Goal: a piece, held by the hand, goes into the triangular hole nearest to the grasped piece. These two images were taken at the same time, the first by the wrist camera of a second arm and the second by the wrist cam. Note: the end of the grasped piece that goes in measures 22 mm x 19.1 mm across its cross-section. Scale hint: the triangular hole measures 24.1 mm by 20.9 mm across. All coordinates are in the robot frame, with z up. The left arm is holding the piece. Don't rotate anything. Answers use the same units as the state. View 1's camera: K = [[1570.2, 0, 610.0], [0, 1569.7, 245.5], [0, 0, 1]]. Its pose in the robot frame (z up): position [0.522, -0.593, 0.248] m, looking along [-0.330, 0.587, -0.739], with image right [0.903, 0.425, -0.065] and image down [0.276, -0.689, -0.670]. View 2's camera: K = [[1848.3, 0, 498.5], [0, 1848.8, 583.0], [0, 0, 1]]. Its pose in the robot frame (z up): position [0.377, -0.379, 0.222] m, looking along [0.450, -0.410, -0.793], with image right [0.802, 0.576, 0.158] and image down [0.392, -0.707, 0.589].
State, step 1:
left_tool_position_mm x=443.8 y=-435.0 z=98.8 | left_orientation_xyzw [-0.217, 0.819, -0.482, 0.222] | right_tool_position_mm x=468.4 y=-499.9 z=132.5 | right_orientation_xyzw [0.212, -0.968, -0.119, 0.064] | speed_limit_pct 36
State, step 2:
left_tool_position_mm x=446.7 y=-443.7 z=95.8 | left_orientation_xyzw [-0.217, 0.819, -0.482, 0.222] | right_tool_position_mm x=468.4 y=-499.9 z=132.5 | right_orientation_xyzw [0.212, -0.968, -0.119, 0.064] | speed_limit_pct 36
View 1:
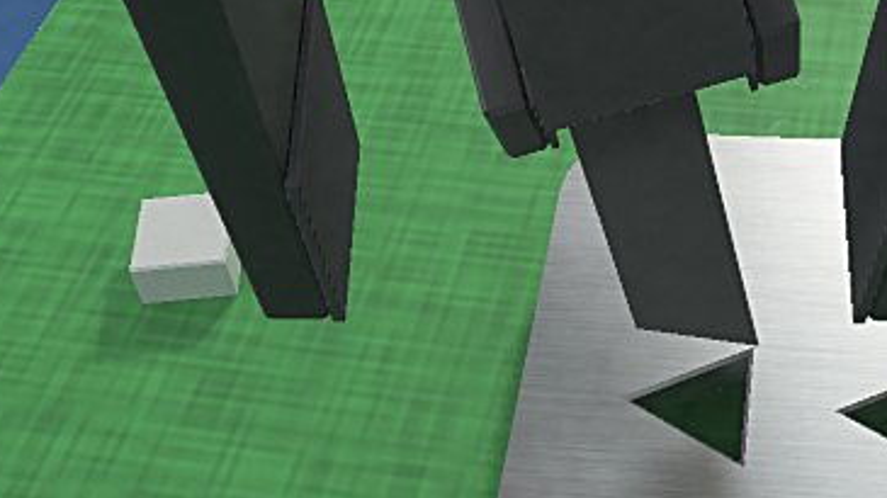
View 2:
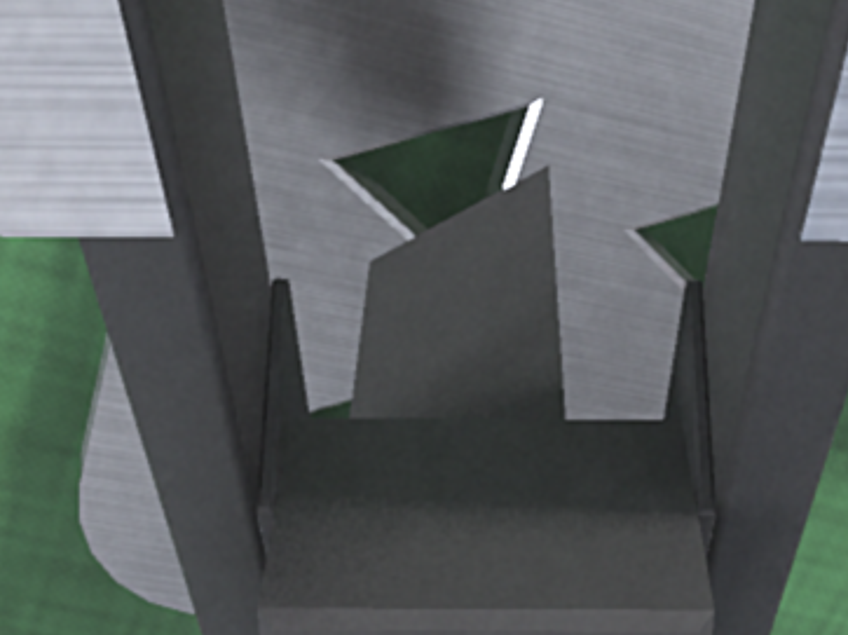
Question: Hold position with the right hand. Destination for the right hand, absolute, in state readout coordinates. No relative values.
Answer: x=468.4 y=-499.9 z=132.5
